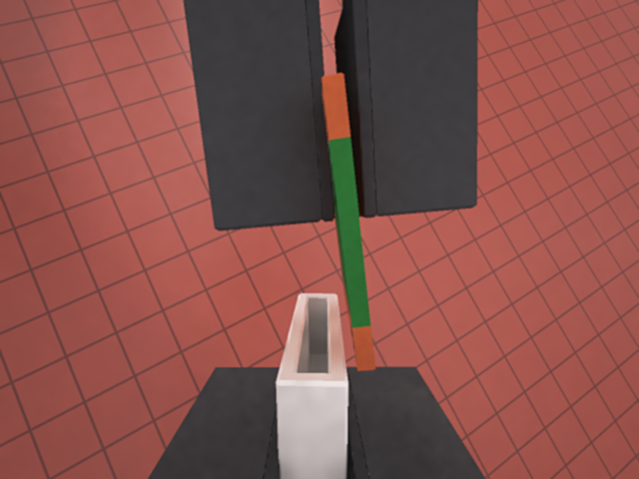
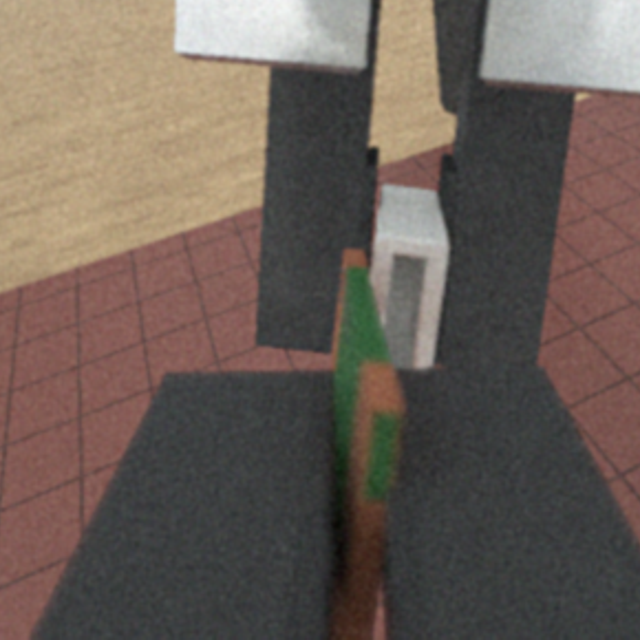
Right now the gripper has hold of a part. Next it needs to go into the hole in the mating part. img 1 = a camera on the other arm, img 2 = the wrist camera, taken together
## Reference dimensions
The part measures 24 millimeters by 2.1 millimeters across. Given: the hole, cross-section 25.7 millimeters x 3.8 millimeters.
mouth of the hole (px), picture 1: (315,323)
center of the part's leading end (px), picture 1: (356,323)
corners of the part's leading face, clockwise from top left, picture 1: (344,294), (354,293), (375,370), (357,372)
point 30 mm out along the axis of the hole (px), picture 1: (314,128)
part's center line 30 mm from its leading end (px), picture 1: (331,120)
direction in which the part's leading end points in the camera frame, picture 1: [0.14, 0.97, 0.21]
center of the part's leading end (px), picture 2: (341,351)
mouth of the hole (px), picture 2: (396,364)
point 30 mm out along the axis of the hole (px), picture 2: (393,588)
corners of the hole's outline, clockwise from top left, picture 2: (393,255), (427,259), (398,468), (366,463)
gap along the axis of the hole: 0.7 mm
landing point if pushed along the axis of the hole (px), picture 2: (342,348)
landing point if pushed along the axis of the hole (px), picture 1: (355,327)
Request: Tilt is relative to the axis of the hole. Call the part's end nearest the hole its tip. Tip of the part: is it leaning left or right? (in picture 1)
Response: Right.
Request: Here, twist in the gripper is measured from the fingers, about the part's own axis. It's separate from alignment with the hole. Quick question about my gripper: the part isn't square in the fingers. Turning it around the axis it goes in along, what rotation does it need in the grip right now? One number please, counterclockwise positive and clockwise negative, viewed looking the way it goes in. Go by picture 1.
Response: 7.3°
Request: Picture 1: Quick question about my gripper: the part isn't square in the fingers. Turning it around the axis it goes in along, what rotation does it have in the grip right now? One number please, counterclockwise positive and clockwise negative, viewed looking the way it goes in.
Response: -7.3°
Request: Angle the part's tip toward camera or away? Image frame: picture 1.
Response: toward
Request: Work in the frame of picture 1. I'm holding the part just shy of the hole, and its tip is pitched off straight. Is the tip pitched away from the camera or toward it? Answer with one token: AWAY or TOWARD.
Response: AWAY
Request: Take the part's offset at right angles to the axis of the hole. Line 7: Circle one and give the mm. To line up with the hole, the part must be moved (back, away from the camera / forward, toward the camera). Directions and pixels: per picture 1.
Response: Back, away from the camera, 0.8 mm
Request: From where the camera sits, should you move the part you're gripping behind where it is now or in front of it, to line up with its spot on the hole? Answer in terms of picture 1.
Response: Behind
